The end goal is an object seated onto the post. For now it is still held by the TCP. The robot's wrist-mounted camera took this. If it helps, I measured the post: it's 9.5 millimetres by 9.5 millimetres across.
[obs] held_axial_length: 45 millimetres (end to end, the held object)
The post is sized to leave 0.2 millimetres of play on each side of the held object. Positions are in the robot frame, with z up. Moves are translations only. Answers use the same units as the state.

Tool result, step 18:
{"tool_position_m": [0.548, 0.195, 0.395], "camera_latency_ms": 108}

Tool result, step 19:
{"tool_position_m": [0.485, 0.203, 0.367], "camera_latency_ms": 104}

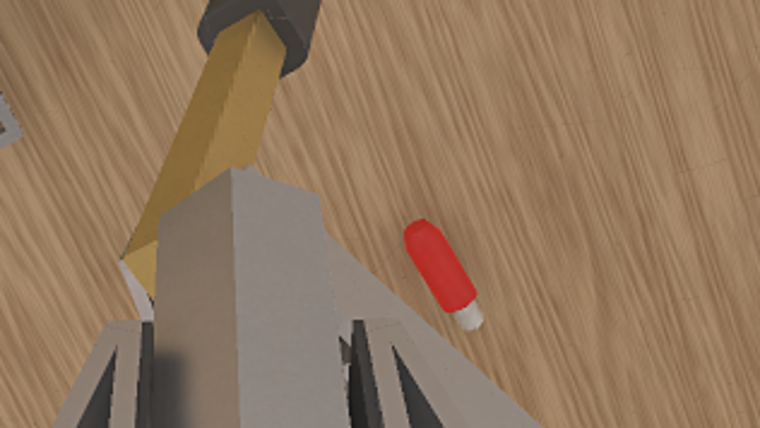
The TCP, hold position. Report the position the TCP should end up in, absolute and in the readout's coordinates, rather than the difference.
[0.485, 0.203, 0.367]
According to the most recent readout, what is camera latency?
104 ms
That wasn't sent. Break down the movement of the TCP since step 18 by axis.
[-0.063, 0.008, -0.028]
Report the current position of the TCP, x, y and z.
[0.485, 0.203, 0.367]
